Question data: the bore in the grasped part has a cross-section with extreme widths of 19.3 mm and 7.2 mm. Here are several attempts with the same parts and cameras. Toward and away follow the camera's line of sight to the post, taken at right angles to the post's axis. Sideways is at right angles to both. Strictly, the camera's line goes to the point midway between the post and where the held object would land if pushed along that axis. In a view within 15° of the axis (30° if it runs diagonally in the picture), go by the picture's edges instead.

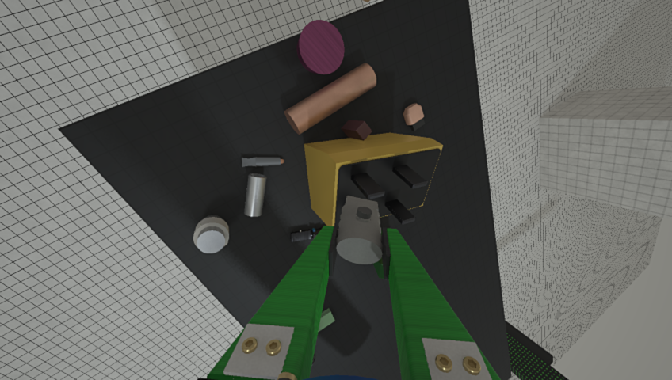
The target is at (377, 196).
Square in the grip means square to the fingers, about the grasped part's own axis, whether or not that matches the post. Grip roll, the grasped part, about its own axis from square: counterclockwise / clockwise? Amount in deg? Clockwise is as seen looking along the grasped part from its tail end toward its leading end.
Clockwise, 11 deg
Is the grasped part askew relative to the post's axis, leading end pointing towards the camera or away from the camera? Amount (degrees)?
Away, 30 deg
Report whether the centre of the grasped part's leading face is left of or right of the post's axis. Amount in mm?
Left, 16.0 mm
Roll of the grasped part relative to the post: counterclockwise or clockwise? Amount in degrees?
Clockwise, 10 deg
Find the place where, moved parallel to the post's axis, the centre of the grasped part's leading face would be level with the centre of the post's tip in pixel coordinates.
(353, 196)

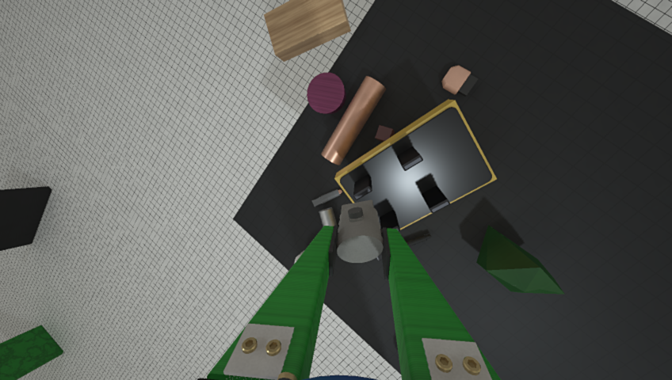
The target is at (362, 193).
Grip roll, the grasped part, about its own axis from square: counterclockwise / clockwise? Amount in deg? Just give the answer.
Counterclockwise, 12 deg
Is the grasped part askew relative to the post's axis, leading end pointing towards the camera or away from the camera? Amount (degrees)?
Away, 5 deg
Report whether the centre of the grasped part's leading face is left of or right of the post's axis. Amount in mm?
Left, 3.2 mm
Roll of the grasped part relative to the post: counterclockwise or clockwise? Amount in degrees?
Clockwise, 23 deg
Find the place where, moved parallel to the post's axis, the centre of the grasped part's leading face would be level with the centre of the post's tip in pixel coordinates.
(358, 198)
